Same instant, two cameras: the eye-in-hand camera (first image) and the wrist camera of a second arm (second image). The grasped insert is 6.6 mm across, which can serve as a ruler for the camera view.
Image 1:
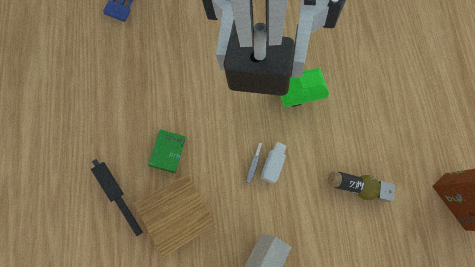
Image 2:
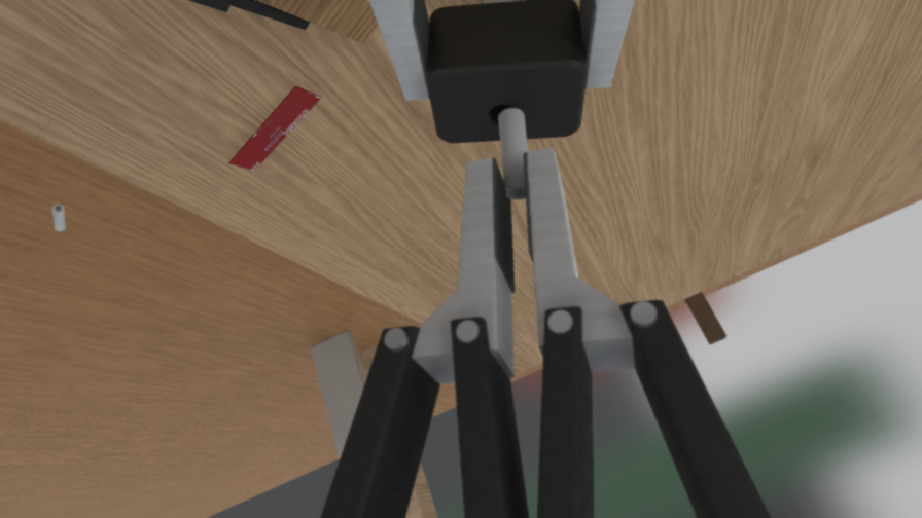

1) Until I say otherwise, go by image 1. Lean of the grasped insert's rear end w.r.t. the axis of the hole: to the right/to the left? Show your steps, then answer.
Tip at [259, 55]
20 mm back along its center line: [260, 32]
If it were straight, that would be at [258, 30]
The difference has a component of 1.2 px to the right
At about 1.95 px/mm, that's 1.2 / 1.95 = 0.6 mm
Its rear end leans asin(0.6 / 20) = 2° that way, so its tip points to the left
Answer: Right

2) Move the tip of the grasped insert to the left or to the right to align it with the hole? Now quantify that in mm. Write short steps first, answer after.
Tip at [259, 55], hole at [256, 56]
Gap along the axis ≈ 0.7 mm
Pushed straight in, it lands at [259, 56]
Its miss has a component of 3.7 px to the right
Scale that way ≈ 1.74 px/mm
Offset = 3.7 / 1.74 = 2.1 mm
Answer: Left, 2.1 mm
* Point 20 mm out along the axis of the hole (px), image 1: [254, 32]
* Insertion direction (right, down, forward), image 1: [0.09, 0.40, 0.91]
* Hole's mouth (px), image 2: [503, 116]
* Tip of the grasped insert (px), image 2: [511, 116]
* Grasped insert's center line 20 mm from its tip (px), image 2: [517, 180]
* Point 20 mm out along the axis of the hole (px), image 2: [505, 178]
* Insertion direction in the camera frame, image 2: [0.01, -0.88, 0.48]
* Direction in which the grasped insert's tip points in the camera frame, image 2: [-0.04, -0.89, 0.46]
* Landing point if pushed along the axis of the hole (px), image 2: [511, 114]
